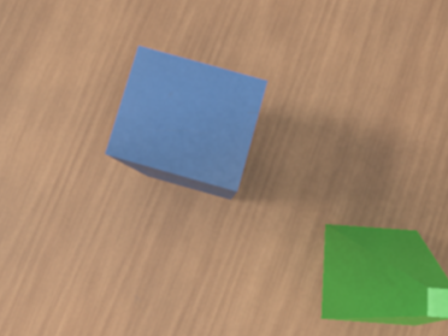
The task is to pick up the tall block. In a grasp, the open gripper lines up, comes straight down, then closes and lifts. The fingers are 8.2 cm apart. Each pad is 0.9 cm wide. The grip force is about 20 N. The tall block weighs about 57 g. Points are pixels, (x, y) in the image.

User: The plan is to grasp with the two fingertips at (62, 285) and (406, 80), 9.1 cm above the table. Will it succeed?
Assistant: No
